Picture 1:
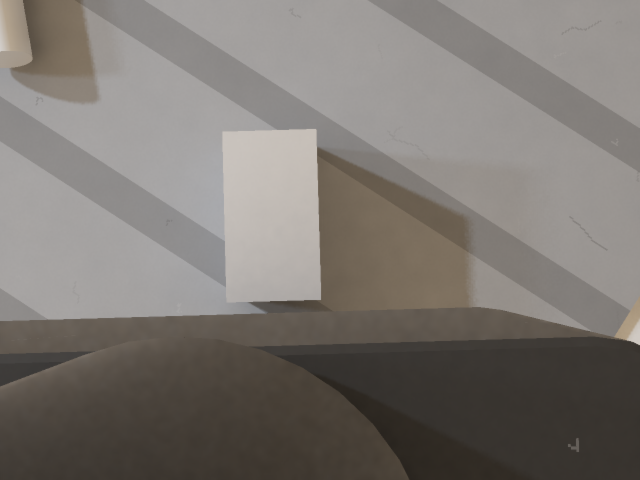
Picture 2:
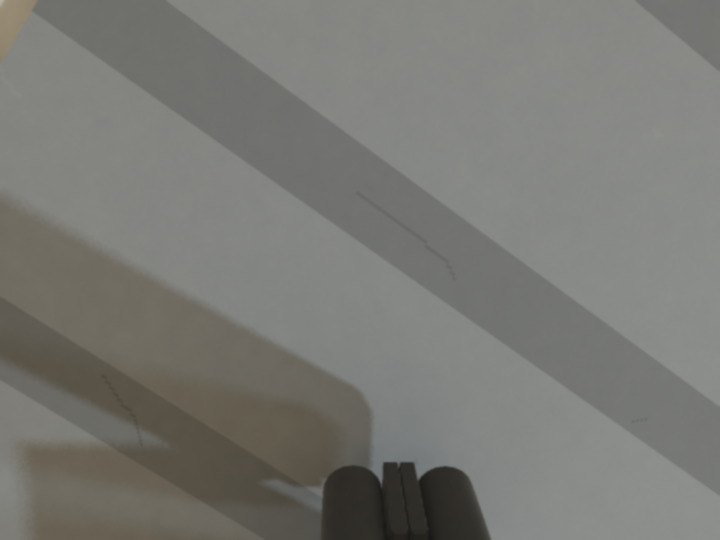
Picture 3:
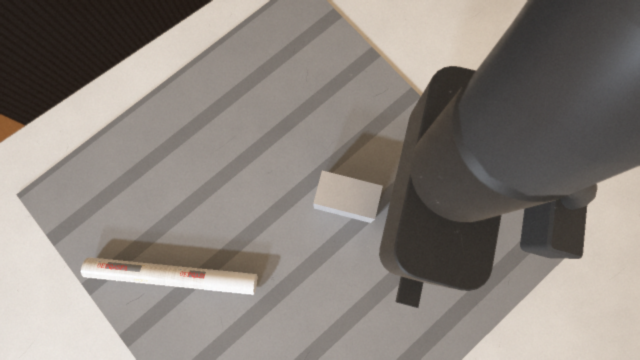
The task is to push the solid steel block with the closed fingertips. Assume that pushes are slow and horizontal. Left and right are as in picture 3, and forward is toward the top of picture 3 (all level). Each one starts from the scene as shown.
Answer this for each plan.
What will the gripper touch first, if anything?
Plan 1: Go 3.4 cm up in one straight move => Nothing
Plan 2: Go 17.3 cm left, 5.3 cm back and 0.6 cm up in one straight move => The solid steel block
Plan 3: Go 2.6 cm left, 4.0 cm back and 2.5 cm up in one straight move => Nothing
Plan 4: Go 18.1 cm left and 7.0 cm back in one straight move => The solid steel block
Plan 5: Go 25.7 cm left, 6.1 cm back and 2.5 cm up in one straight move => The solid steel block
